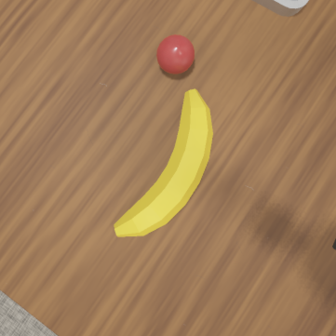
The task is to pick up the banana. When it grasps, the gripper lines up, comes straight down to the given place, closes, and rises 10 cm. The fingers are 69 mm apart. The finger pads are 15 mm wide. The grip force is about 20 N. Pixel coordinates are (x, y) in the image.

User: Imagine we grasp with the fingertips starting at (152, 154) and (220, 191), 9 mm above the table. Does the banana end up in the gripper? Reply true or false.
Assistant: true
